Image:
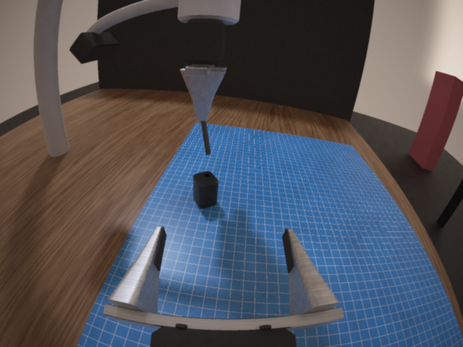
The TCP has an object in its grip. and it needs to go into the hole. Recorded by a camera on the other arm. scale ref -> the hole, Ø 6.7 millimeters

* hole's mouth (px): (207, 175)
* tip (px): (208, 154)
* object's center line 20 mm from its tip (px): (205, 134)
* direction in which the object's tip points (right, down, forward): [0.13, 0.96, 0.26]
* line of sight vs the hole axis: 56°
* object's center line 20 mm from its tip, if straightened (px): (209, 136)
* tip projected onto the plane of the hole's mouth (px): (207, 175)
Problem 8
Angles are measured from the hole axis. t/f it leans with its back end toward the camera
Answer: false
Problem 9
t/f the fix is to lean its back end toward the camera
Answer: true
